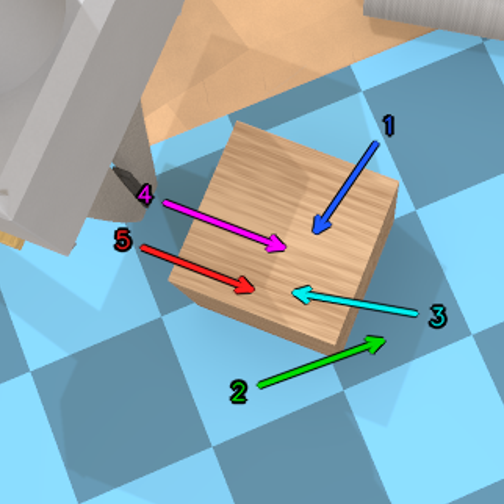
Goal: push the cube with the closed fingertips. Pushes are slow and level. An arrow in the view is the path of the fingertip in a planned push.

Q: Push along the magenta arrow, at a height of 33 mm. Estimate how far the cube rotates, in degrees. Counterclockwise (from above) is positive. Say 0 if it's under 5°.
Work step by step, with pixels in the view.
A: The push goes from (165, 202) to (282, 247).
In the view, it goes mostly right.
The center of mass is at (291, 248).
The push's line passes through the center of mass.
Pushing right, through the center of mass, slides it with almost no turn.
Answer: 0
